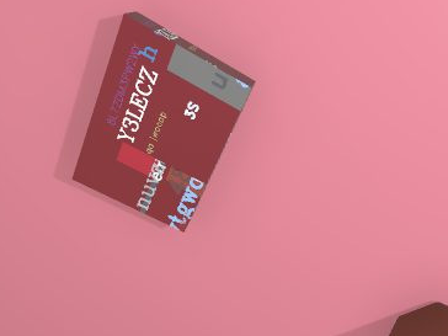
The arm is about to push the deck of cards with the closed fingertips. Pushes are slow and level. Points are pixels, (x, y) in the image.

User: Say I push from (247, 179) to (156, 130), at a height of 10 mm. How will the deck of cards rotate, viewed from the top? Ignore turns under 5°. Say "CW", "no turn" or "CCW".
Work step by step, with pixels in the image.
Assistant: In the image, it goes mostly left.
The center of mass is at (162, 131).
The push's line passes through the center of mass.
Pushing left, through the center of mass, slides it with almost no turn.
Answer: no turn
